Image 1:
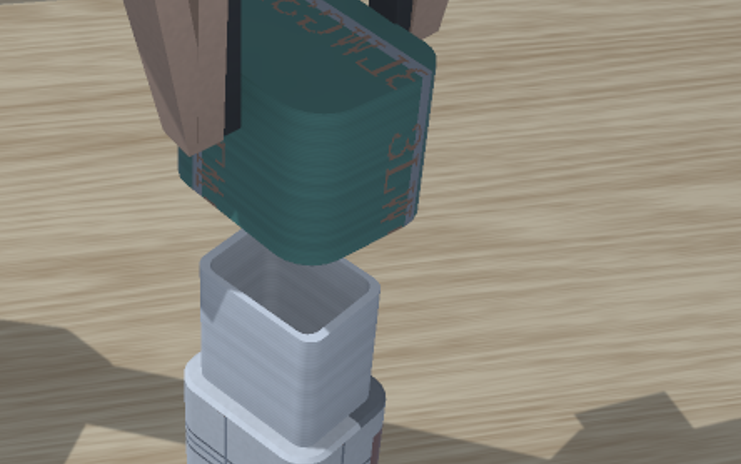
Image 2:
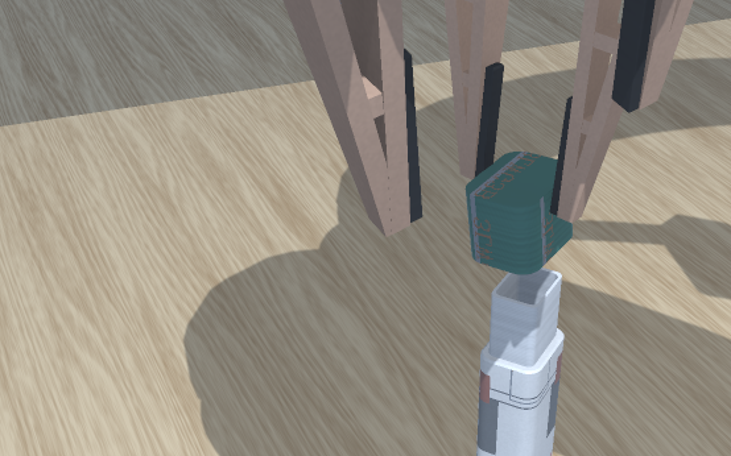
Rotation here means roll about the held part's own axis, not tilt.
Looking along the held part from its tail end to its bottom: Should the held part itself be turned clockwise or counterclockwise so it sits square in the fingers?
clockwise
